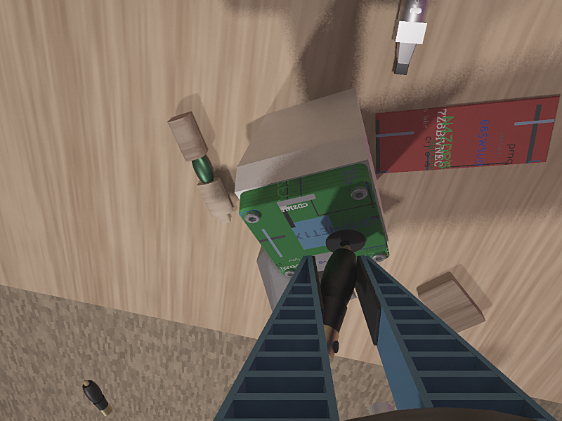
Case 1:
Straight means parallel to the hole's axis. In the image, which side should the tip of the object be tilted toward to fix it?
Left
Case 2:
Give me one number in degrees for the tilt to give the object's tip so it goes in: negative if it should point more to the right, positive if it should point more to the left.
+17°
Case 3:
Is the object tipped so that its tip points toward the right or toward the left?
Its tip points toward the right.
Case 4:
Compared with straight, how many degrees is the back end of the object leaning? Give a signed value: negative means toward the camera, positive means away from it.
-8°
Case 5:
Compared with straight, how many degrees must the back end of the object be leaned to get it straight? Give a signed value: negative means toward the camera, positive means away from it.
+8°
